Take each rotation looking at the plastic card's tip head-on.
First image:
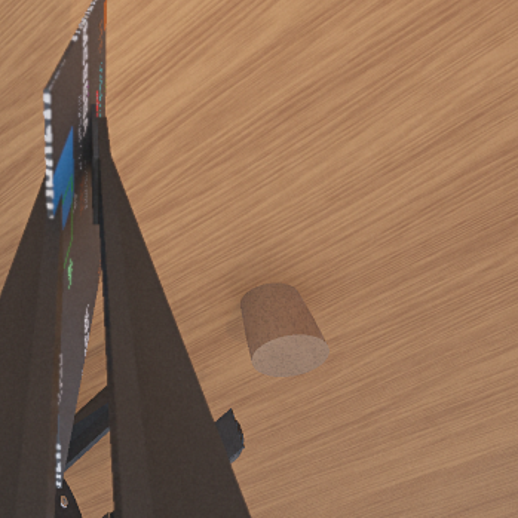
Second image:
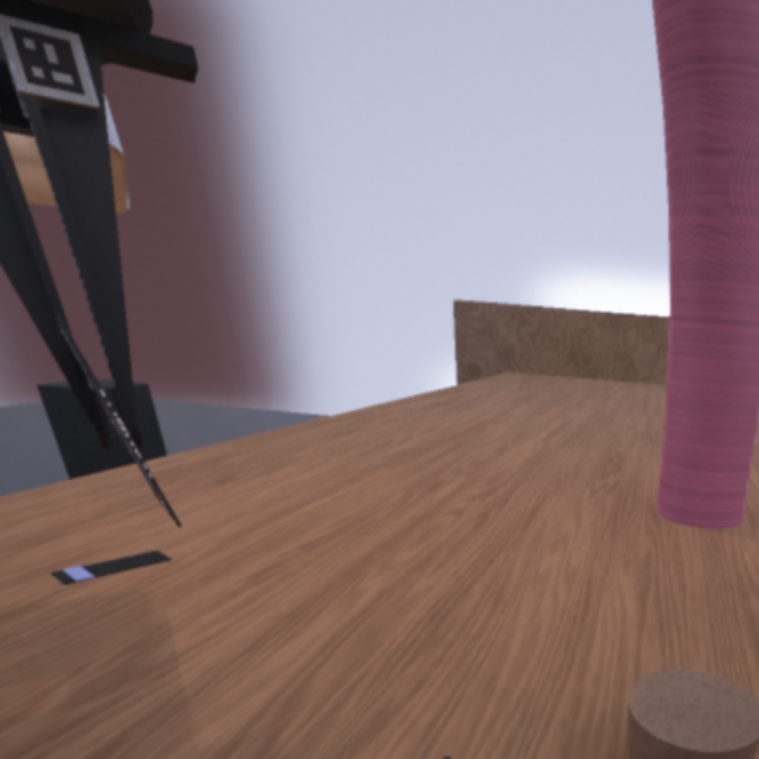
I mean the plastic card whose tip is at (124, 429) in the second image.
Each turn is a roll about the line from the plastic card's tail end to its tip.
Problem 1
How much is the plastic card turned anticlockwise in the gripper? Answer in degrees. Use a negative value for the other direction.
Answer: +12
